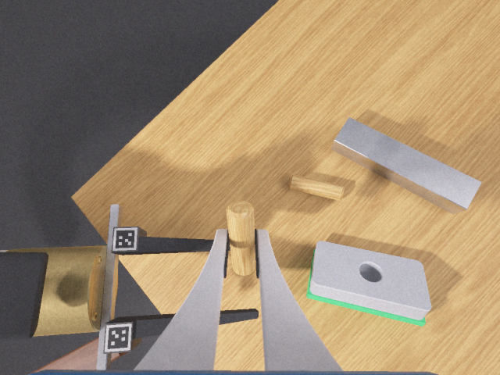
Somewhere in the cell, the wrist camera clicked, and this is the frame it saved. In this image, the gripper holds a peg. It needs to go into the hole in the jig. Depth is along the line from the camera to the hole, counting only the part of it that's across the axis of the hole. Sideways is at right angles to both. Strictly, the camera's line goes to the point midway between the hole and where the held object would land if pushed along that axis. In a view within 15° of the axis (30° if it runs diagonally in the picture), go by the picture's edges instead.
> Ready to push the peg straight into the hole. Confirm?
No. Tilt the peg's rear end 4° right and 4° closer to the camera, pivoting on its tip. Shift the peg 8.5 cm right and 6.3 cm farther from the camera. Then push it straight in.
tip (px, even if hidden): (244, 267)
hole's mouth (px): (370, 271)
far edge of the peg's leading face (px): (247, 261)
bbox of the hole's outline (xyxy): [359, 262, 382, 281]
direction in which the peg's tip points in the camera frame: [0.04, 0.80, 0.59]
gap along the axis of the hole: 4.7 cm
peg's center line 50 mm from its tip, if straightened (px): (242, 213)
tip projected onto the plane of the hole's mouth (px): (245, 303)
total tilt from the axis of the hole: 5°
